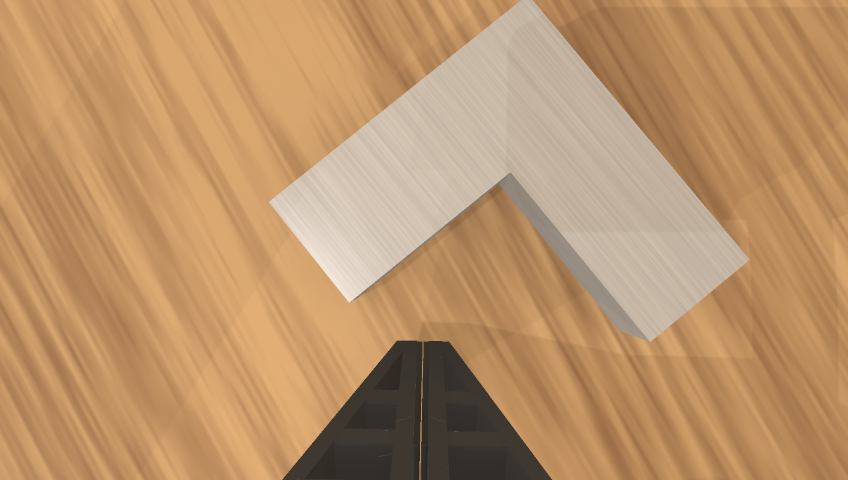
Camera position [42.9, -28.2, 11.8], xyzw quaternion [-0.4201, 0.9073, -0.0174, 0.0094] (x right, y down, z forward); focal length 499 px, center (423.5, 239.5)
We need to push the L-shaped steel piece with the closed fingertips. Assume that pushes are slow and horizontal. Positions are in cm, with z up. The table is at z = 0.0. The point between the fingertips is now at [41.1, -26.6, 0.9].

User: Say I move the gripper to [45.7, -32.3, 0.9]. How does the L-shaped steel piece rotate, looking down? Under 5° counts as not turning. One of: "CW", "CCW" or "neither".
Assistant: CW
